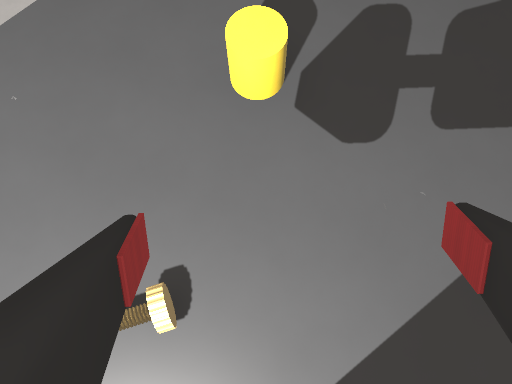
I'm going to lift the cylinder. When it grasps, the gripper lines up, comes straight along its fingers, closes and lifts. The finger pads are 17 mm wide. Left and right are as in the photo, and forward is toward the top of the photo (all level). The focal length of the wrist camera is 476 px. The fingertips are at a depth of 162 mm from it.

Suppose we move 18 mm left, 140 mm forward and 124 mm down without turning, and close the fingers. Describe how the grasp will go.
It's held firmly, and lifts cleanly.

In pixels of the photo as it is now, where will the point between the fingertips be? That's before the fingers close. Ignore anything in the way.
[250, 68]

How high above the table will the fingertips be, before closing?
29 mm

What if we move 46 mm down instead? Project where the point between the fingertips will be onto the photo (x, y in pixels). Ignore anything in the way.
[288, 253]

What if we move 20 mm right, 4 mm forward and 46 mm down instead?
[334, 244]
